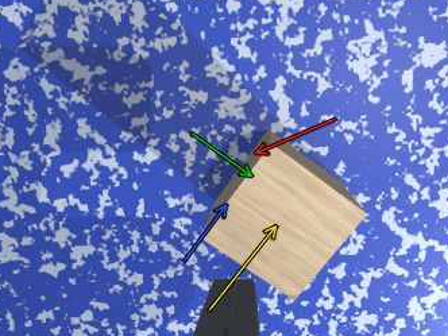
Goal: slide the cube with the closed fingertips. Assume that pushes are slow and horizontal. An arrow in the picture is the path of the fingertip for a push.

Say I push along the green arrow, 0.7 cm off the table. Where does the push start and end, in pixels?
From [191, 133] to [251, 175]

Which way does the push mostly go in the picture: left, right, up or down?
right

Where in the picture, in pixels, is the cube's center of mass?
[280, 206]

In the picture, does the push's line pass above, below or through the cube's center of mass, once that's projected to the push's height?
Through it

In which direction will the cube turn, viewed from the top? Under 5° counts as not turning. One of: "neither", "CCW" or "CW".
neither
